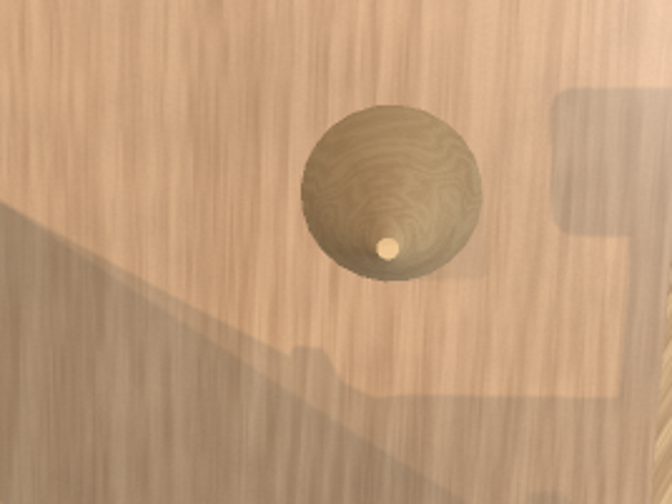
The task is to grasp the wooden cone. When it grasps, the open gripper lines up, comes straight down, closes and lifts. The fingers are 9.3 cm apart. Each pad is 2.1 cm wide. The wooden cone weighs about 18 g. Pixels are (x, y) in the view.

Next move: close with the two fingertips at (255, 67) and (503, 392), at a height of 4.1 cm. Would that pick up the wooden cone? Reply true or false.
true
